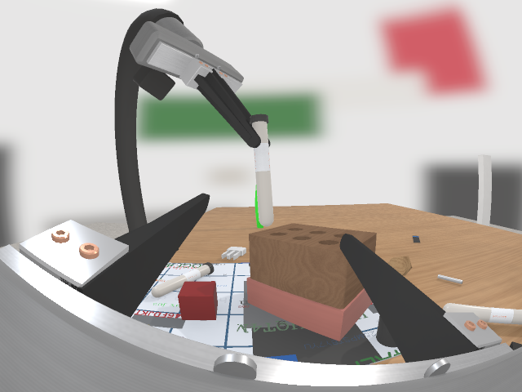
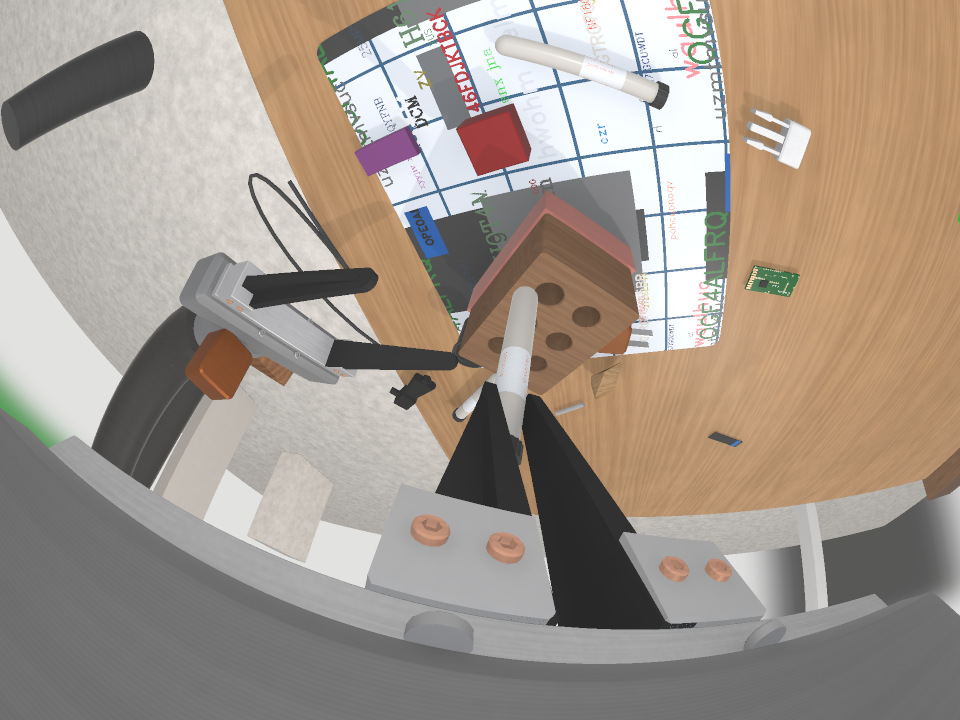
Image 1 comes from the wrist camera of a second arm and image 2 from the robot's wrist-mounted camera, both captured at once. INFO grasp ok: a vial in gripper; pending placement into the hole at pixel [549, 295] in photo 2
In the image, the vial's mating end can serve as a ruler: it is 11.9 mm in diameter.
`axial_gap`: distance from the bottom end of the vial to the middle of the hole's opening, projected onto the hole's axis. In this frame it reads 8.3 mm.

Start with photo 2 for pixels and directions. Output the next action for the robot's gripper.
Tilt the vial's rear end 3° away from the camera, pivoting on its tip. Shift the vial 11 mm right and 7 mm away from the camera. Then push it straight in.
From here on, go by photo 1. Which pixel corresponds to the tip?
[266, 226]
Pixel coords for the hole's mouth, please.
[278, 233]
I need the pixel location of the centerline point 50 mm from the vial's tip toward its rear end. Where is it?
[262, 163]
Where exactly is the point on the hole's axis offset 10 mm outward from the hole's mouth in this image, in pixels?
[278, 221]
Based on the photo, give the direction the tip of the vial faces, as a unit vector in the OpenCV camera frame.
[0.07, 1.00, 0.06]
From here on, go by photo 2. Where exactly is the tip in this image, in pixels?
[526, 291]
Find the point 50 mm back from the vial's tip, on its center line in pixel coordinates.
[513, 369]
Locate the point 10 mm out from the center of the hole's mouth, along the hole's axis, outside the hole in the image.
[548, 308]
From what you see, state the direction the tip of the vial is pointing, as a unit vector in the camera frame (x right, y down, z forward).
[0.18, -0.71, 0.68]
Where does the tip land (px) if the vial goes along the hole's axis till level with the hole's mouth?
[527, 281]
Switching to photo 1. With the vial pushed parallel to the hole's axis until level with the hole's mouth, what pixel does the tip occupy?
[267, 236]
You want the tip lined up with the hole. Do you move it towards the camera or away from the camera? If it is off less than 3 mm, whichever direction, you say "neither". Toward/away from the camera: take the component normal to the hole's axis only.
Away
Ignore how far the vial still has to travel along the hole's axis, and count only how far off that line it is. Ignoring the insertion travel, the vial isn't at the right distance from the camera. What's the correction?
Move it farther from the camera.
